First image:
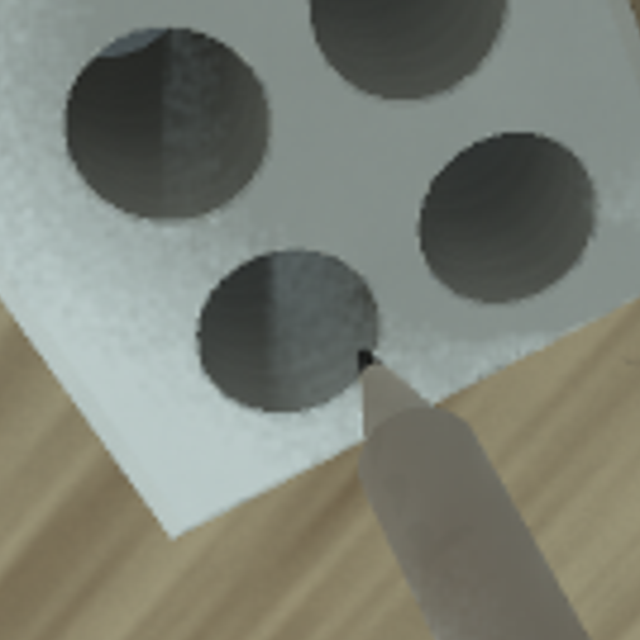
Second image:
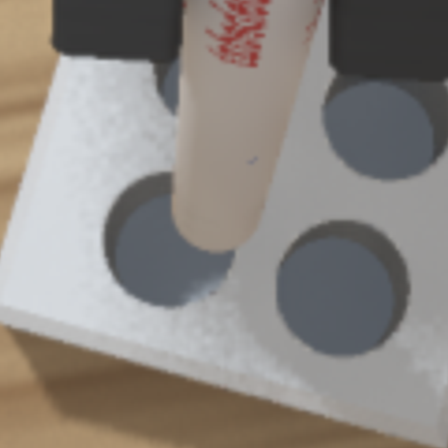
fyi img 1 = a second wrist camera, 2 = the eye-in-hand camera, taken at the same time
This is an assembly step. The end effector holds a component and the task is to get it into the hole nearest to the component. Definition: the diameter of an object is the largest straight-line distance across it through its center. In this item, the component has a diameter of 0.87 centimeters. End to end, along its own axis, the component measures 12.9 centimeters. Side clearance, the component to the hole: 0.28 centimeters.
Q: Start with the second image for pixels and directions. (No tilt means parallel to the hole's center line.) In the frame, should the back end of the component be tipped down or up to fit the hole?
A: down

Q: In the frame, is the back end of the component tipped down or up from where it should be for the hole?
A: up

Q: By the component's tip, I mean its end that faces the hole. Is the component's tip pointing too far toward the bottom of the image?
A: Yes

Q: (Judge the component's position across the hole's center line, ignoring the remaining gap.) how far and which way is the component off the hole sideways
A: 4.6 mm right

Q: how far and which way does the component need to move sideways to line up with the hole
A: 4.6 mm left

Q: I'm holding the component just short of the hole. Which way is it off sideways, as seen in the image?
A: Right.

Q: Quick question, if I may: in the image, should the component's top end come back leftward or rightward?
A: It should come back 2° leftward.
